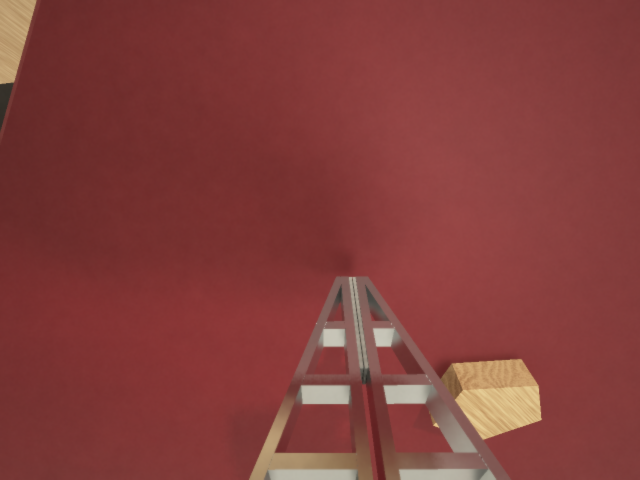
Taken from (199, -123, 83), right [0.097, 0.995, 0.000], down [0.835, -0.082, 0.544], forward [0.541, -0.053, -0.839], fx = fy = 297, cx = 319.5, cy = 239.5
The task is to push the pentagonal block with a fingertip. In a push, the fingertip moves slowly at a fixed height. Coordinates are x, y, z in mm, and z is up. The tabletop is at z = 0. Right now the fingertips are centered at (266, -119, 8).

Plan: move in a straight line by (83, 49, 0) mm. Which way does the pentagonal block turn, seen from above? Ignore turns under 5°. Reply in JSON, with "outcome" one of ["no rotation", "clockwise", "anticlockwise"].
{"outcome": "anticlockwise"}
